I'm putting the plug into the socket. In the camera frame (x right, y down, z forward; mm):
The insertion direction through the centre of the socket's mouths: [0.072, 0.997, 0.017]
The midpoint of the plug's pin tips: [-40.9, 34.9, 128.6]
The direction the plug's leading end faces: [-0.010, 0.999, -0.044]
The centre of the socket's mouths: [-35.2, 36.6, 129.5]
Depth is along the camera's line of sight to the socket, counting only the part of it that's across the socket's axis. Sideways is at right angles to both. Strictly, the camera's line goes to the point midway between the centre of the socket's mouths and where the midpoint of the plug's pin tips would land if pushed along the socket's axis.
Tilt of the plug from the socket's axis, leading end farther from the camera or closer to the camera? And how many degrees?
2° closer

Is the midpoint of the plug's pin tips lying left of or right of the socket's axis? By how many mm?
5.5 mm left

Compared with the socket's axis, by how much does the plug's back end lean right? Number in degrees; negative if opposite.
+6
